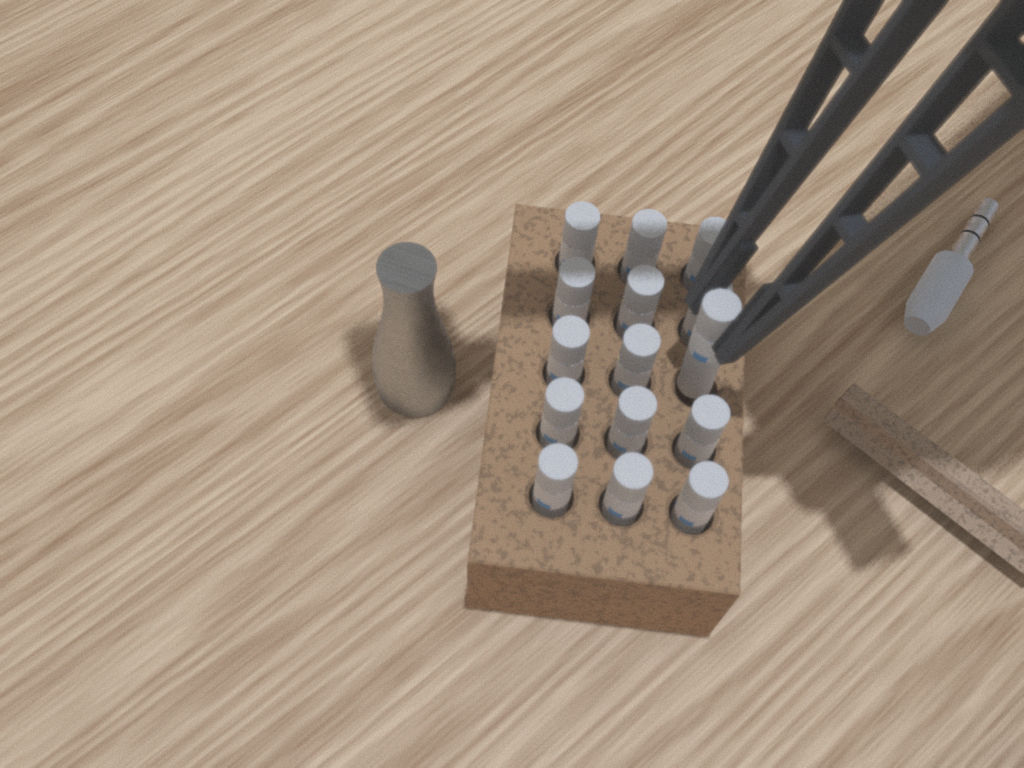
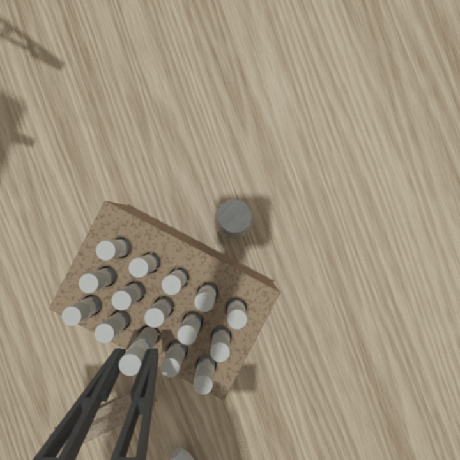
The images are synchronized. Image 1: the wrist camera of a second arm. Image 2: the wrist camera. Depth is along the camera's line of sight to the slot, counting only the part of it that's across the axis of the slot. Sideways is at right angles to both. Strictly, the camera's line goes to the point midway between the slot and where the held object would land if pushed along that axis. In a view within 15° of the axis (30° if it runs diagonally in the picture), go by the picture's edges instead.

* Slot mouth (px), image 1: (696,386)
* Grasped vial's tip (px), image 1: (693,384)
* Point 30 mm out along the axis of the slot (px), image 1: (720,329)
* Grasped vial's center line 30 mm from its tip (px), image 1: (715,323)
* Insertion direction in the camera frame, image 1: [-0.04, 0.46, 0.89]
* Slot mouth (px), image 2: (148,335)
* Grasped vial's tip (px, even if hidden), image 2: (149,334)
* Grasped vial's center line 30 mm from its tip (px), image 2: (135,357)
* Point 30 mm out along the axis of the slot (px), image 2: (131,358)
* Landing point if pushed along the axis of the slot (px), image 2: (149,334)
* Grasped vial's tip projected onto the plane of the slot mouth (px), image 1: (693,385)
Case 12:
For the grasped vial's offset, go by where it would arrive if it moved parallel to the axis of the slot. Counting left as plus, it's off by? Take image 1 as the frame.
0.9 mm
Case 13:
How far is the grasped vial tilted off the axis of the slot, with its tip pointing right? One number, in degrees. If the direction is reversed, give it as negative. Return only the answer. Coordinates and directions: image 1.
1.5
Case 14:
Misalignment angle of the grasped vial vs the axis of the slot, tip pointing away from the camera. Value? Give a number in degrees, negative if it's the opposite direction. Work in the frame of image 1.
-1.4
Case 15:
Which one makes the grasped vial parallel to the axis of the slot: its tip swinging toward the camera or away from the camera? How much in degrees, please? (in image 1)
Away, 1.4°
